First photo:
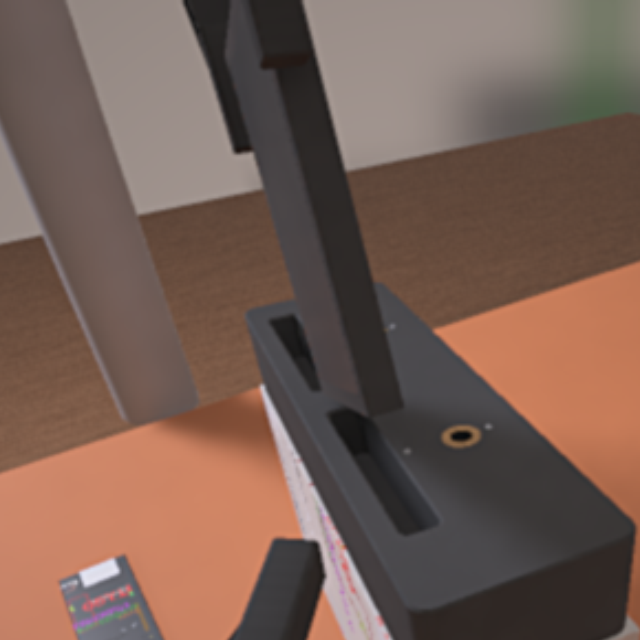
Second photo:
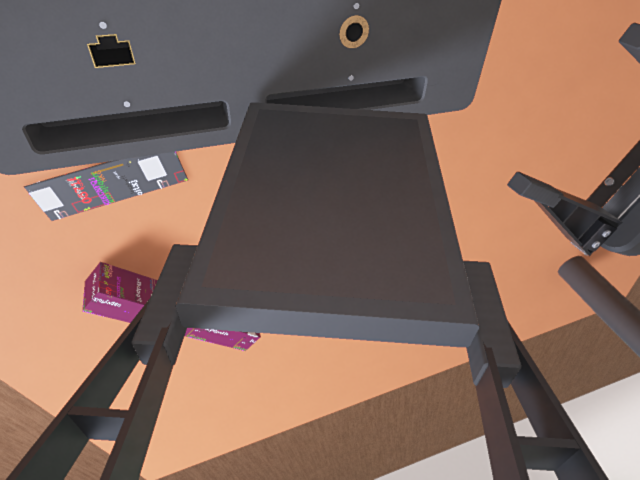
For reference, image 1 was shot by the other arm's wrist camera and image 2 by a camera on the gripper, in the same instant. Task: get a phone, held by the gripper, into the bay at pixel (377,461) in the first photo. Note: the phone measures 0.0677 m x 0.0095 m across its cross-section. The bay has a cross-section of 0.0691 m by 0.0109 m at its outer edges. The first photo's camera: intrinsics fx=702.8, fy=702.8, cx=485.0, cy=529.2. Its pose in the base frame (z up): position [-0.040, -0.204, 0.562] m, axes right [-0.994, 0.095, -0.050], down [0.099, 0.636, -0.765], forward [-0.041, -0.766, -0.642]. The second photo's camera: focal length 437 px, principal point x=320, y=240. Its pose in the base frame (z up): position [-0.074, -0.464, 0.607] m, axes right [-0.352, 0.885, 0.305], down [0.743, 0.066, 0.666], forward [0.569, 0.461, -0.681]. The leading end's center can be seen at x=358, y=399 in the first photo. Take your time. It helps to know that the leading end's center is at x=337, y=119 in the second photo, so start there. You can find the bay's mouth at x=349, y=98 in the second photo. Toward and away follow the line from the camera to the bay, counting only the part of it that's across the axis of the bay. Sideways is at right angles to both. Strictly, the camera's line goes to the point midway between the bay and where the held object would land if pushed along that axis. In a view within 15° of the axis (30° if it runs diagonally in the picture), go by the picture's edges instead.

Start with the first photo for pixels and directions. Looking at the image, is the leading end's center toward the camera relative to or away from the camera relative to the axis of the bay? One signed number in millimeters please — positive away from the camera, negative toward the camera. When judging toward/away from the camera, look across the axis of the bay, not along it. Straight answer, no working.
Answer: 10.1

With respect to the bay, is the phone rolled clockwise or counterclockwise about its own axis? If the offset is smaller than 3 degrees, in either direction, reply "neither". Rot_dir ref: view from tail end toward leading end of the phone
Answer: neither

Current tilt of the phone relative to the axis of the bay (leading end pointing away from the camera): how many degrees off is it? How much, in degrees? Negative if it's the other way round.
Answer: -20

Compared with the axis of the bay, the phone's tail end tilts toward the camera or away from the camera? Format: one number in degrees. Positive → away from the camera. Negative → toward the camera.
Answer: 20

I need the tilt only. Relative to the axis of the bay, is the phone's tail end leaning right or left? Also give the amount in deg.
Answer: 5 degrees left

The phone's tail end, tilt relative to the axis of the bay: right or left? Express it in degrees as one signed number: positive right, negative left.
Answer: -5
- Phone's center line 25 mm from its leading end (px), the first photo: x=333, y=309
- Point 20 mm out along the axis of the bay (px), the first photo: x=366, y=399
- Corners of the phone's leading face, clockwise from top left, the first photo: x=322, y=394, x=350, y=386, x=406, y=407, x=369, y=417
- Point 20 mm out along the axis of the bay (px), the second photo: x=367, y=122
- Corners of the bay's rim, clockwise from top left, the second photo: x=266, y=96, x=426, y=76, x=422, y=101, x=268, y=122
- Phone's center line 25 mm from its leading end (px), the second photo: x=335, y=155
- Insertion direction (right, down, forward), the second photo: [-0.30, -0.67, 0.68]
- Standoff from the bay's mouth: 14.8 mm
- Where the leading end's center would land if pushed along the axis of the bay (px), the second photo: x=325, y=101
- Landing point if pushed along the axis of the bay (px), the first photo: x=366, y=443

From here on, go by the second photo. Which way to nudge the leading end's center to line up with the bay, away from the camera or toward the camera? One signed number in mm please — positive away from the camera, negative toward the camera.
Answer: 6.1

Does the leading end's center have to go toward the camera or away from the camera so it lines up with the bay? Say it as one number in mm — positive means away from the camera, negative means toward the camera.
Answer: 6.1
